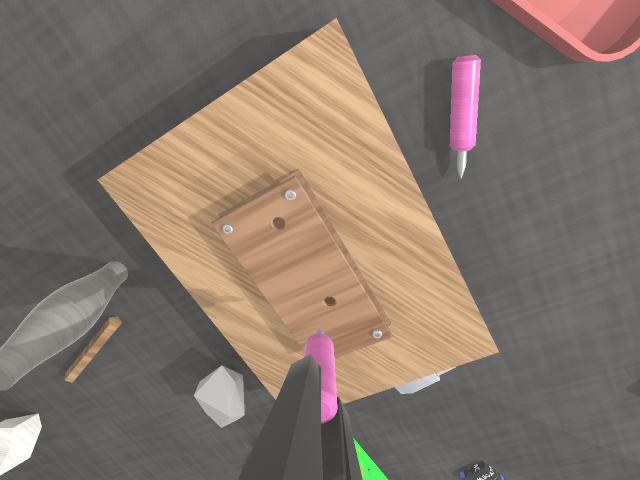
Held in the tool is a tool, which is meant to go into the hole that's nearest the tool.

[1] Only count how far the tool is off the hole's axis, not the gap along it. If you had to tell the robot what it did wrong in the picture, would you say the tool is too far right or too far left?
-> I'd say it's too far left.

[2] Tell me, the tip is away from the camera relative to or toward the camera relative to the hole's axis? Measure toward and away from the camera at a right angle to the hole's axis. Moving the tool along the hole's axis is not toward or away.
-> away

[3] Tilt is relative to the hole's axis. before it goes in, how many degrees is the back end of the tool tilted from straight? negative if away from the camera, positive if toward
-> +12.7°

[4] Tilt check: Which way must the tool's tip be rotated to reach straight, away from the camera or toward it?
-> The tip must be rotated 12.7° toward the camera.

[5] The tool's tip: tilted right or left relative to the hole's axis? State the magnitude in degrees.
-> left, 3.3°

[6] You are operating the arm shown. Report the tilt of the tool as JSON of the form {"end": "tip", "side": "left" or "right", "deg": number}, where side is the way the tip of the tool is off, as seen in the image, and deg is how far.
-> {"end": "tip", "side": "left", "deg": 3.3}

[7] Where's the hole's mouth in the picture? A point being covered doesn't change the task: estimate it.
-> [329, 302]

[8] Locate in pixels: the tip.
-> [319, 328]

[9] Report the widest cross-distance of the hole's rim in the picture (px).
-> 11 px

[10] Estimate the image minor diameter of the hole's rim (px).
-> 9 px

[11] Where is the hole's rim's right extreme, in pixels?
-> [335, 302]

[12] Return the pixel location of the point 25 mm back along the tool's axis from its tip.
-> [319, 360]

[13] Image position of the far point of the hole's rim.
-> [329, 306]

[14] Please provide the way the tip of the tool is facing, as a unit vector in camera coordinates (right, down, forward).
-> [0.02, -0.22, 0.98]

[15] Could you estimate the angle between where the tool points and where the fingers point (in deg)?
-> 0.0°

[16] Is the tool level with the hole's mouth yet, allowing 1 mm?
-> no

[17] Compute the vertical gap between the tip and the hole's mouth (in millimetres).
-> 16.9 mm

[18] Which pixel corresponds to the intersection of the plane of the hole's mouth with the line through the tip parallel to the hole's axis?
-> [322, 304]

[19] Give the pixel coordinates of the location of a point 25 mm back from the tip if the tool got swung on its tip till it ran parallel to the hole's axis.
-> [313, 373]
